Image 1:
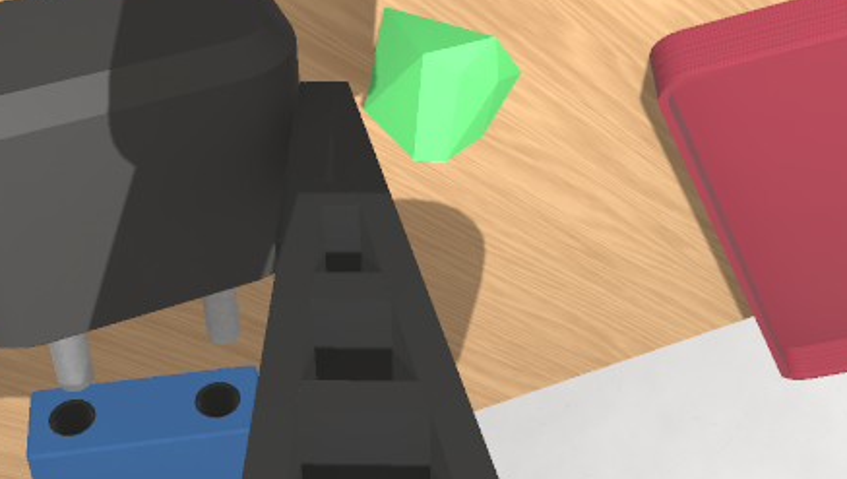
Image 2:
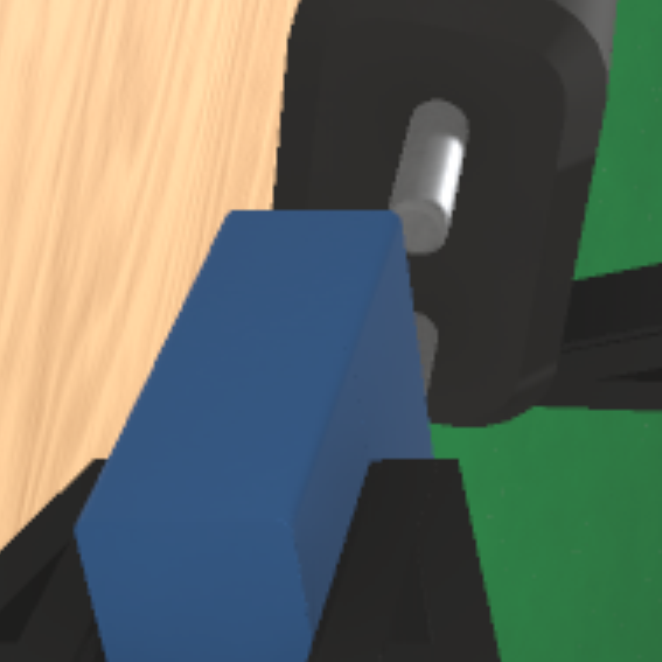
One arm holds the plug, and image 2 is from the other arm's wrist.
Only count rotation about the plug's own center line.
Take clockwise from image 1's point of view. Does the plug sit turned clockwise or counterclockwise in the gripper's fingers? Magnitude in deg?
Counterclockwise, 25°

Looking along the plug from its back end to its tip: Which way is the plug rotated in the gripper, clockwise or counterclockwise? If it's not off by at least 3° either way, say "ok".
Counterclockwise

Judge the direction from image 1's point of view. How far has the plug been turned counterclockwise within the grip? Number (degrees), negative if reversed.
25

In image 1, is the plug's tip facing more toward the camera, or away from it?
Away
